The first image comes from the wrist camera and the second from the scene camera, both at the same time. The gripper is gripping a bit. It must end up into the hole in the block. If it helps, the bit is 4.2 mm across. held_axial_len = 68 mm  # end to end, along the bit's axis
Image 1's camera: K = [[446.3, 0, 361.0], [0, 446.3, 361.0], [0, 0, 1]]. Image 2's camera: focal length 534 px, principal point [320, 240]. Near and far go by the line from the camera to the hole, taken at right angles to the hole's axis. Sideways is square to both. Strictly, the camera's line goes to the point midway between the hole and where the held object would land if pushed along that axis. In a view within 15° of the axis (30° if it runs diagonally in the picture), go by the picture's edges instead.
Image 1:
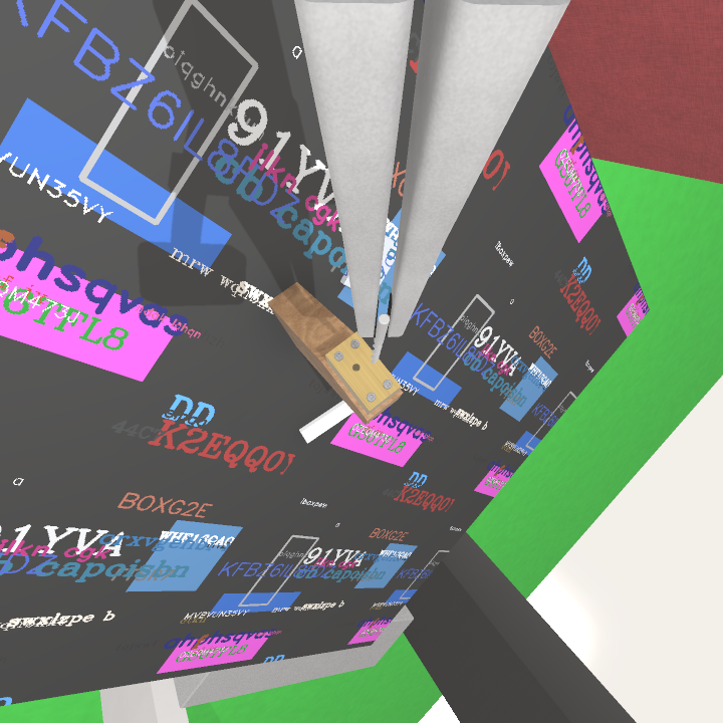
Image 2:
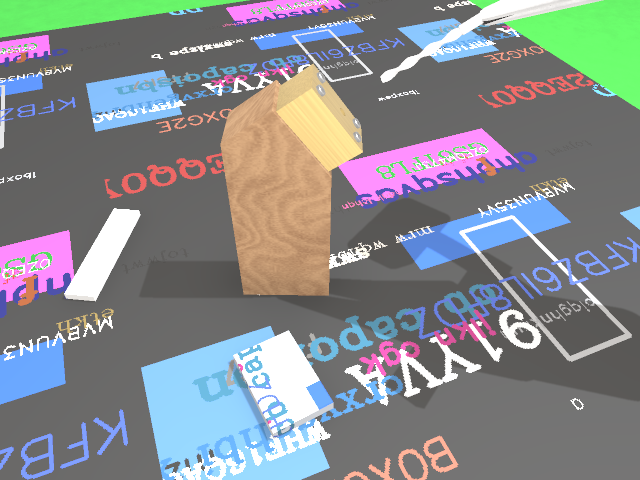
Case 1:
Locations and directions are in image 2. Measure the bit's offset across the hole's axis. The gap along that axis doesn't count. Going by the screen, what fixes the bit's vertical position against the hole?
Bring it lower
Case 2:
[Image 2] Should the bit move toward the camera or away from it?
away
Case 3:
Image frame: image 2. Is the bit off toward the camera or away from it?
toward
